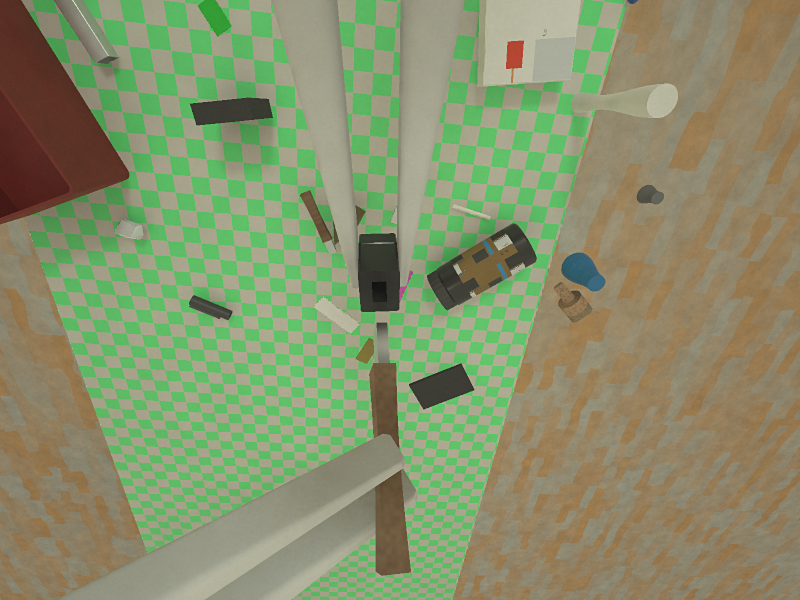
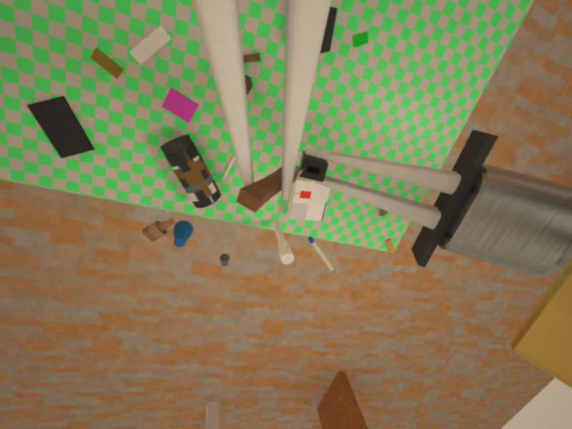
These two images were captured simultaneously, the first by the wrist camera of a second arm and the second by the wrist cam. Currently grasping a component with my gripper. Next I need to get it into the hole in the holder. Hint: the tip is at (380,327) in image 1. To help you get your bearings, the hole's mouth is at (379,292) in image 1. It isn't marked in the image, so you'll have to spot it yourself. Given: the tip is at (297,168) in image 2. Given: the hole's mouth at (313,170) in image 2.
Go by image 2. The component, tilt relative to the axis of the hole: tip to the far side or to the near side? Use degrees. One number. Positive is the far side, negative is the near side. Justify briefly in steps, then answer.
Tip at (297,168)
50 mm back along its center line: (266,188)
If it were straight, that would be at (296,195)
The difference has a component of 7.4 px to the near side
At about 1.83 px/mm, that's 7.4 / 1.83 = 4.0 mm
Its rear end leans asin(4.0 / 50) = 5° that way, so its tip points to the far side
Answer: 5
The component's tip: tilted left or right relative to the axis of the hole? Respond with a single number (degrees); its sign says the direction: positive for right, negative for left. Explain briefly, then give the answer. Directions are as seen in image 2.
Tip at (297,168)
50 mm back along its center line: (266,188)
If it were straight, that would be at (296,195)
The difference has a component of 29.5 px left
At about 1.94 px/mm, that's 29.5 / 1.94 = 15.2 mm
Its rear end leans asin(15.2 / 50) = 18° that way, so its tip points right
Answer: 18
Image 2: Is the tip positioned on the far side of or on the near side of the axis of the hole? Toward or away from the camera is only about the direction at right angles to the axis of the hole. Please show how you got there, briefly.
Image 2: tip at (297,168), hole at (313,170)
Image 1: tip at (380,327), hole at (379,292)
Let g be the gap along the axis, d the offset away from image 2's camera, and s the offset to the right in image 2
s ≈ -10.9 mm
In image 2 it looks -2.9 mm out along the axis: 0.29 g + 0.95 d + 0.1 s = -2.9
In image 1 it looks 12.4 mm out along the axis: 0.64 g - 0.23 d - 0.73 s = 12.4
Solving: g = 5.6 mm, d = -3.6 mm
Answer: near side
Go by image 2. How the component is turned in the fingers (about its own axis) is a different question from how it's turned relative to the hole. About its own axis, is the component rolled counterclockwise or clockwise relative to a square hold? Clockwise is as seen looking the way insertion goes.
clockwise
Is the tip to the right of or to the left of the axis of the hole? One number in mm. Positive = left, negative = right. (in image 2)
10.9
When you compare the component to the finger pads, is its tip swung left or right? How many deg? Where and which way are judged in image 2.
right, 25 deg
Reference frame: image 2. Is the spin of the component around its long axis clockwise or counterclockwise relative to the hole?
clockwise
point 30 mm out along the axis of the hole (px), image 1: (382,360)
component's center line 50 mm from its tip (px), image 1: (388,485)
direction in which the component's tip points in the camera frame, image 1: [-0.07, -0.86, 0.50]
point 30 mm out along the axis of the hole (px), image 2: (315,184)
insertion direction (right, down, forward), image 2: [0.05, -0.43, 0.90]
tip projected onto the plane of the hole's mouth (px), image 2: (297,166)
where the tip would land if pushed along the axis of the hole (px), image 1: (379,316)
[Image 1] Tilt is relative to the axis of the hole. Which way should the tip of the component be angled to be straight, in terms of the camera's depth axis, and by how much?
Away from the camera, 18°
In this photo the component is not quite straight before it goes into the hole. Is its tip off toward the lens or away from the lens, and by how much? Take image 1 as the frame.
Toward the lens, 18°
